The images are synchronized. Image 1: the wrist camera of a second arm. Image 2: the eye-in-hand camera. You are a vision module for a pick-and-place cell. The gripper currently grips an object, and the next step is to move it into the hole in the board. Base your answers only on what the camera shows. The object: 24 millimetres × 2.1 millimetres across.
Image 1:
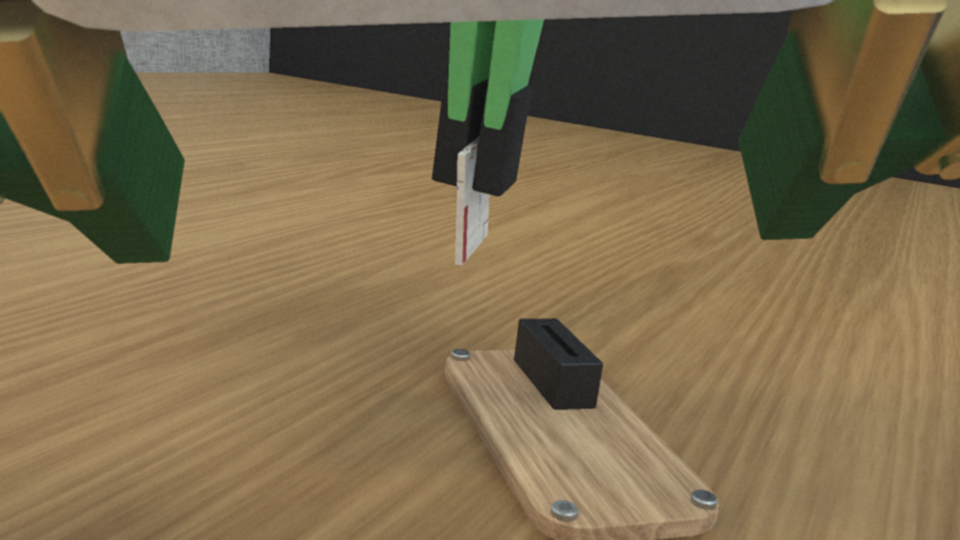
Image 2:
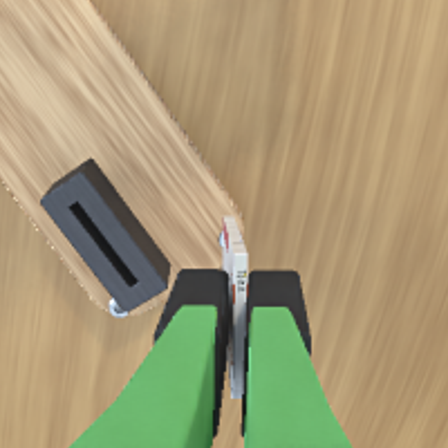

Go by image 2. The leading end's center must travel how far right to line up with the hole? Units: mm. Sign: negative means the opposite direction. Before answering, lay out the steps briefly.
Leading end at [228, 275], hole at [104, 245]
Gap along the axis ≈ 22.8 mm
Pushed straight in, it lands at [225, 235]
Its miss has a component of 118.2 px right
Scale that way ≈ 4.29 px/mm
Offset = 118.2 / 4.29 = 27.6 mm
Final answer: -27.6

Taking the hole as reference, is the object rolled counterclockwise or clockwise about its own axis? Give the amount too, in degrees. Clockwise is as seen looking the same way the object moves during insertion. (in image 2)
34° clockwise

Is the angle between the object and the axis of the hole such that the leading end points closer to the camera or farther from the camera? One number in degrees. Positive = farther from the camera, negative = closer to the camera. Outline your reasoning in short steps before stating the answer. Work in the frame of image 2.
Leading end at [228, 275]
30 mm back along its center line: [238, 325]
If it were straight, that would be at [233, 351]
The difference has a component of 26.2 px closer to the camera
At about 5.56 px/mm, that's 26.2 / 5.56 = 4.7 mm
Its tail end leans asin(4.7 / 30) = 9° that way, so its leading end points farther from the camera
Final answer: +9

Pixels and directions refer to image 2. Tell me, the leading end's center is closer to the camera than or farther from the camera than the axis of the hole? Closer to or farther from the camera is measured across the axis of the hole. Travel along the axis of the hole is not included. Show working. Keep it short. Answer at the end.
Image 2: leading end at [228, 275], hole at [104, 245]
Image 1: leading end at [472, 249], hole at [559, 339]
Let g be the gap along the axis, d the offset away from image 2's camera, and s the offset to the right in image 2
s ≈ 27.5 mm
In image 2 it looks -3.6 mm out along the axis: 0.39 g + 0.9 d - 0.2 s = -3.6
In image 1 it looks 21.9 mm out along the axis: 0.94 g + 0.33 d + 0.12 s = 21.9
Solving: g = 22.5 mm, d = -7.6 mm
Final answer: Closer

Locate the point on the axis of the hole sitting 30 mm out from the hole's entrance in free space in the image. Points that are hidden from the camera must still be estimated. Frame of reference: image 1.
[573, 240]

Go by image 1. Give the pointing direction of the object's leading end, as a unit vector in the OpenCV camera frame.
[-0.04, 0.91, 0.42]

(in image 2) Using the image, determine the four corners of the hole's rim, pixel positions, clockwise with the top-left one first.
[68, 207], [77, 201], [138, 282], [129, 288]

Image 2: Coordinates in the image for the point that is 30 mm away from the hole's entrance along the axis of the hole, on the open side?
[81, 302]

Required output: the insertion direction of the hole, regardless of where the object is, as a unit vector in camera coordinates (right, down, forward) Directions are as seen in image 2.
[0.07, -0.24, 0.97]

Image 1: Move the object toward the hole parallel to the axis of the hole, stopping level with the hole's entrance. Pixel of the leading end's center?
[464, 322]
